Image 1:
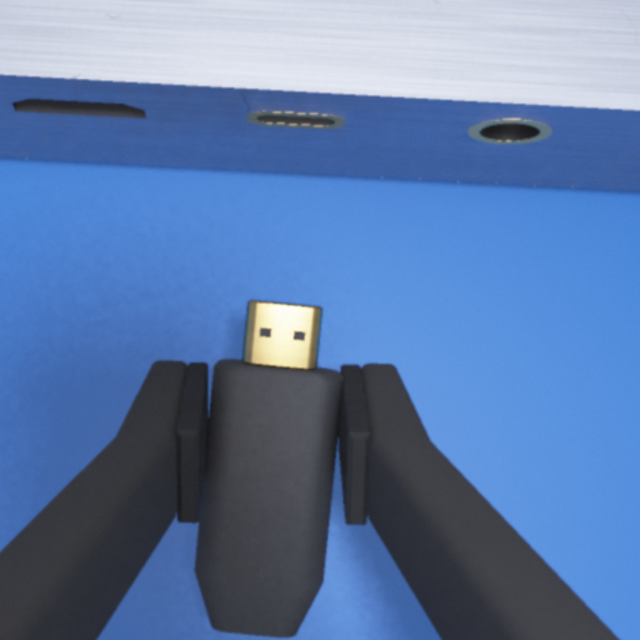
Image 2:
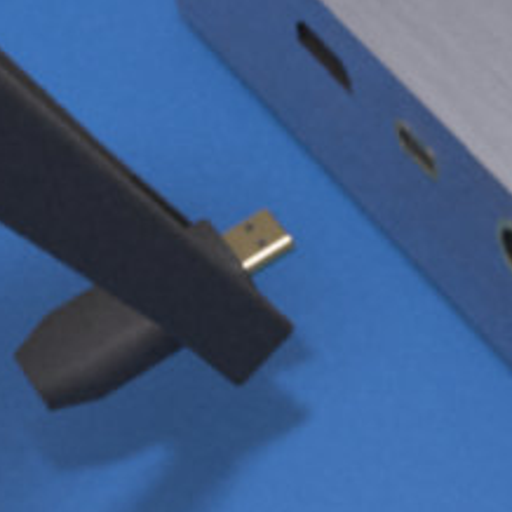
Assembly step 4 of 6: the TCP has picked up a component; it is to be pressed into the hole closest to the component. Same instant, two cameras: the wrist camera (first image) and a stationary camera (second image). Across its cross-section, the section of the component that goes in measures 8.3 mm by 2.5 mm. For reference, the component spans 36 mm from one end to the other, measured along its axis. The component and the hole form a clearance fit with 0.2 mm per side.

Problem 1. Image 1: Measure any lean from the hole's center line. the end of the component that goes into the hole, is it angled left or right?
right
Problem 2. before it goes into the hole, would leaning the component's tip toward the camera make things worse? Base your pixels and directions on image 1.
yes
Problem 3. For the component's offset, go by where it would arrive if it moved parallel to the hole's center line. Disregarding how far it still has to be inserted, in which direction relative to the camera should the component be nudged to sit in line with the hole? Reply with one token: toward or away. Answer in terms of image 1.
toward
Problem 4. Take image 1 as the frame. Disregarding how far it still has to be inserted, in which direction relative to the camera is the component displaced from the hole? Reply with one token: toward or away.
away
